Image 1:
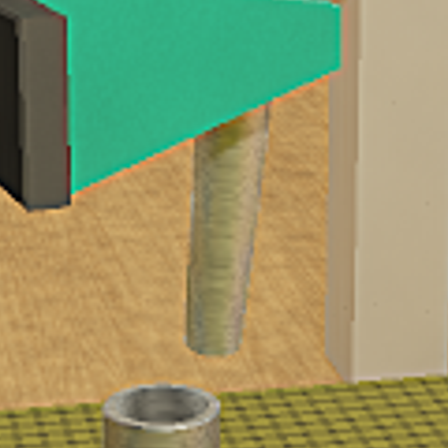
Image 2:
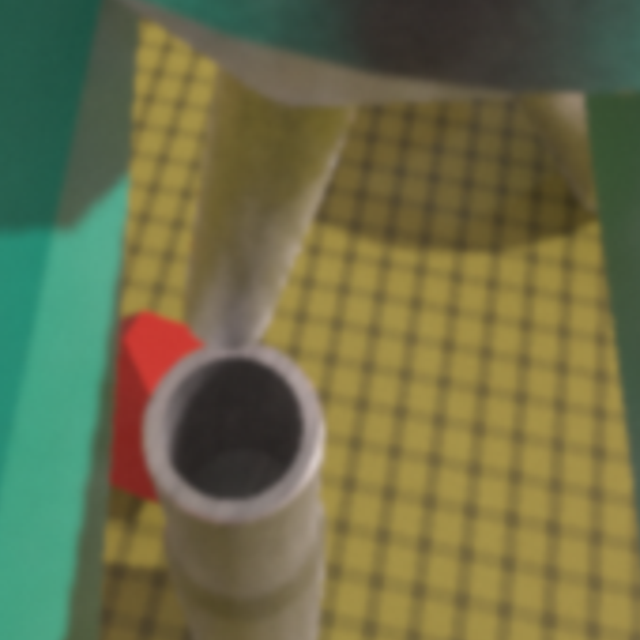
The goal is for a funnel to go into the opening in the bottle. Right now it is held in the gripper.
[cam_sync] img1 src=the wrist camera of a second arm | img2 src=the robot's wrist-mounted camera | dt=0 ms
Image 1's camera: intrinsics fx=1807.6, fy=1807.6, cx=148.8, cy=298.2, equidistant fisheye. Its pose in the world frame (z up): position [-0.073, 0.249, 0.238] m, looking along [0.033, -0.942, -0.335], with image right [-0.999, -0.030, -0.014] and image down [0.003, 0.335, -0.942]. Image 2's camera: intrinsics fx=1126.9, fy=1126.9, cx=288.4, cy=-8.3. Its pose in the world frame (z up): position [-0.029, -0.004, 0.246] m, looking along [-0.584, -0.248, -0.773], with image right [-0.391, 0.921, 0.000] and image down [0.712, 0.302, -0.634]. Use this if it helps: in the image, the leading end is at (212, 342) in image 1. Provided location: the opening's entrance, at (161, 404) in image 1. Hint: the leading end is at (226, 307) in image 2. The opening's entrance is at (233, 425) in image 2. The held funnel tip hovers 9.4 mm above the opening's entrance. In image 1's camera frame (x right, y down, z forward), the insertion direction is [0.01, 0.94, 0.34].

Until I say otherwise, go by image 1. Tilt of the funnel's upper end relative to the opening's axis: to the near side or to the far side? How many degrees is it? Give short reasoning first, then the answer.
If it were straight, the funnel would be seen about 69° from end-on
It's seen about 61° from end-on
Its upper end leans 69 - 61 = 8° to the near side, so its leading end points to the far side
=> 8° to the near side
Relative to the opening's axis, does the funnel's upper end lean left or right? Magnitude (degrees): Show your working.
Leading end at (212, 342)
30 mm back along its center line: (227, 176)
If it were straight, that would be at (212, 167)
The difference has a component of 14.7 px right
At about 6.28 px/mm, that's 14.7 / 6.28 = 2.3 mm
Its upper end leans asin(2.3 / 30) = 4° that way, so its leading end points left
=> 4° right
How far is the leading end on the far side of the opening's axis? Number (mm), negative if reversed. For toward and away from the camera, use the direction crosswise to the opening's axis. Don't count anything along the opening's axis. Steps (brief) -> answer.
Image 1: leading end at (212, 342), opening at (161, 404)
Image 2: leading end at (226, 307), opening at (233, 425)
Let g be the gap along the axis, d the offset away from image 1's camera, and s the offset to the right in image 1
s ≈ 8.5 mm
In image 1 it looks 10.3 mm out along the axis: 0.92 g + 0.39 d - 0.01 s = 10.3
In image 2 it looks 0.7 mm across the axis (right is positive): -0.86 d + 0.51 s = 0.7
Solving: g = 9.5 mm, d = 4.2 mm
=> 4.2
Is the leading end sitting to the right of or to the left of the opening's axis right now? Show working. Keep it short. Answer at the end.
Leading end at (212, 342), opening at (161, 404)
Gap along the axis ≈ 9.4 mm
Pushed straight in, it lands at (212, 394)
Its miss has a component of 51.0 px right
Scale that way ≈ 6.01 px/mm
Offset = 51.0 / 6.01 = 8.5 mm
=> right
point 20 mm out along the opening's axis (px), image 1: (160, 290)
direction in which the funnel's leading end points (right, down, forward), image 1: [-0.06, 0.88, 0.46]
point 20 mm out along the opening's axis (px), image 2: (225, 354)
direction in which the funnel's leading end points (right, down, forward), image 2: [-0.16, 0.64, 0.75]
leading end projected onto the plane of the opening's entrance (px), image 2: (230, 341)
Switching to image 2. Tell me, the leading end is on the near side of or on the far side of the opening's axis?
far side
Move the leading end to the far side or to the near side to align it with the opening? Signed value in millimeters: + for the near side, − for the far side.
9.4
